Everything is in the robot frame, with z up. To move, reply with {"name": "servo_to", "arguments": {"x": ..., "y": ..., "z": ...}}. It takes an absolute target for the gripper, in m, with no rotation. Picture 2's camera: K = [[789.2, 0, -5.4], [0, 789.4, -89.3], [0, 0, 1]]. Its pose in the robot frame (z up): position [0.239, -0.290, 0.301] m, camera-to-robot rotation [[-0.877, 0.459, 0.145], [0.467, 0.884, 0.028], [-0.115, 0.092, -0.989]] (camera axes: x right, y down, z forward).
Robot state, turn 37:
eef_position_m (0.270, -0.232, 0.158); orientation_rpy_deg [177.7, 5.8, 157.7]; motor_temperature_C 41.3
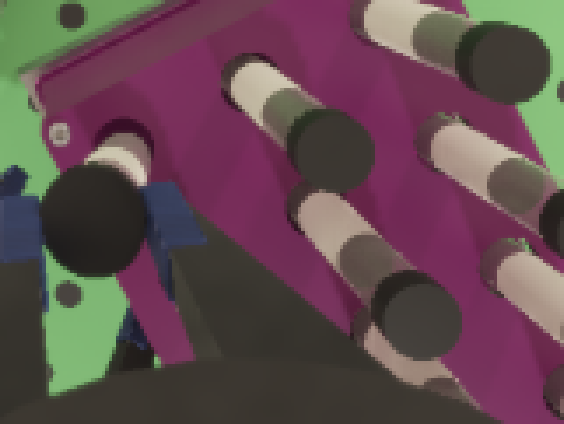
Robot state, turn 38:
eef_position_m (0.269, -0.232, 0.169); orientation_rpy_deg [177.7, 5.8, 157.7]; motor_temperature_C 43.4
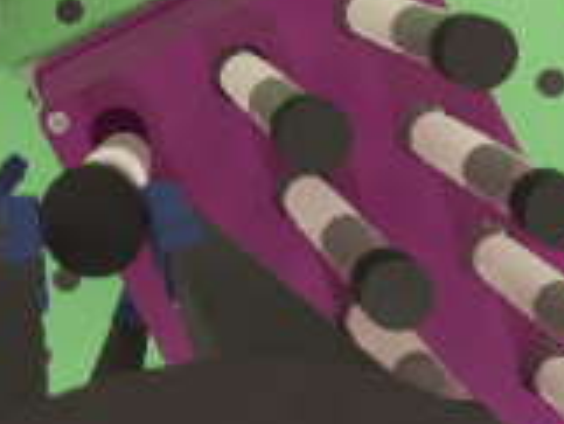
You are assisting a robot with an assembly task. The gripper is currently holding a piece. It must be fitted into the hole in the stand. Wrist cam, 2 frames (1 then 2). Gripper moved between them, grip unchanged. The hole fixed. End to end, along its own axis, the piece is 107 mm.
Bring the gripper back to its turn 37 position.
{"name": "servo_to", "arguments": {"x": 0.270, "y": -0.232, "z": 0.158}}
